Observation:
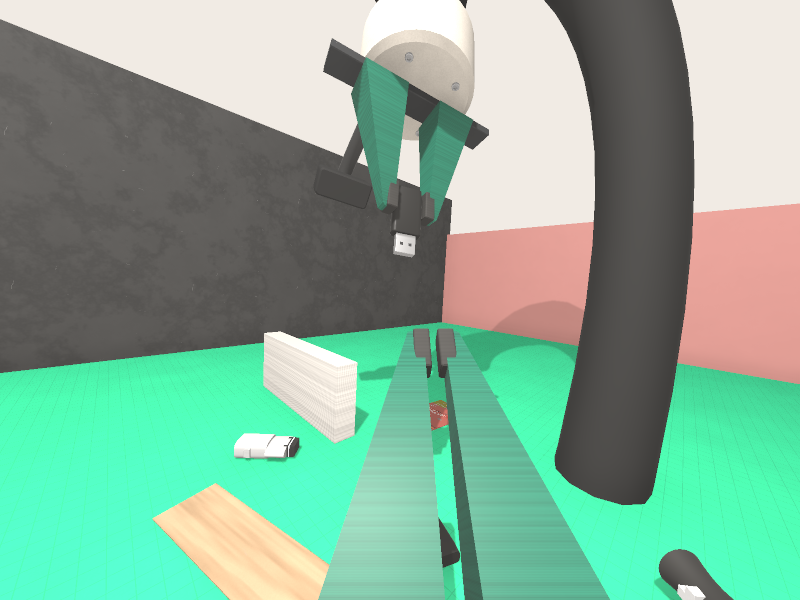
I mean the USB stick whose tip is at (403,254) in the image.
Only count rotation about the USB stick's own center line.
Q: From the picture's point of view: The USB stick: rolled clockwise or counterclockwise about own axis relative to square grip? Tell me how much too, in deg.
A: 11° counterclockwise
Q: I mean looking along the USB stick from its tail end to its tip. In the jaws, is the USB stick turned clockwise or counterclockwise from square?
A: clockwise
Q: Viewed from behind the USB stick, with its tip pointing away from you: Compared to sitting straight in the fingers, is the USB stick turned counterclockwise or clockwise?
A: clockwise
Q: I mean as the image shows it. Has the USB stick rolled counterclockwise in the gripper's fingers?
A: yes
